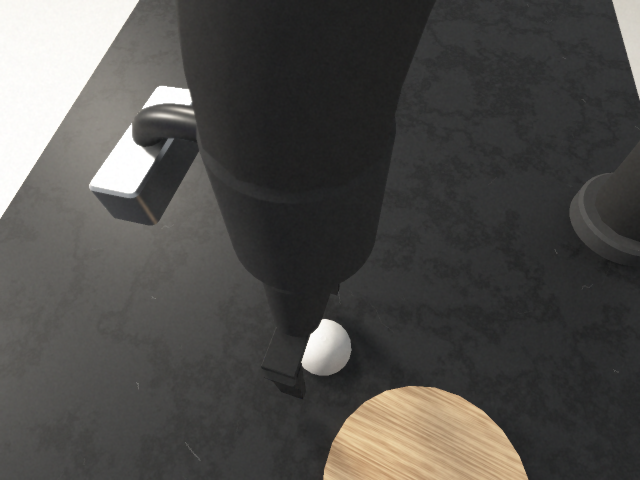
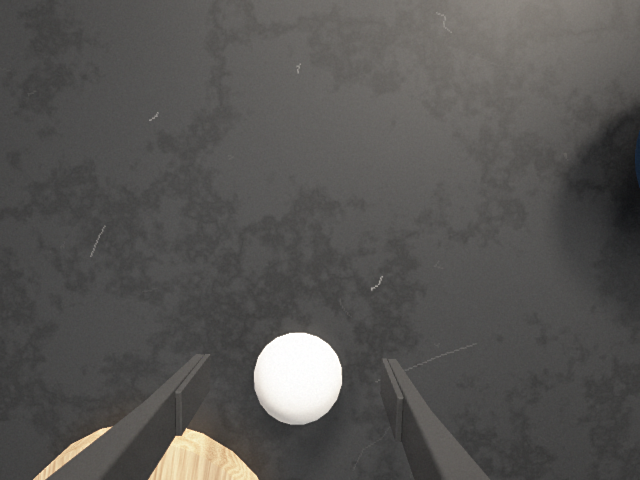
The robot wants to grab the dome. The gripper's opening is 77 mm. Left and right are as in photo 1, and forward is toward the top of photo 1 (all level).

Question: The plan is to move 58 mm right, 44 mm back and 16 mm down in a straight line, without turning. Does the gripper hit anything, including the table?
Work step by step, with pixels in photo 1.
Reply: Path of the gripper's tip: (312, 337) to (390, 401)
Height above the table: 17 mm to 1 mm
After 34 mm, a finger hits the paddle at (340, 430).
Answer: Yes.
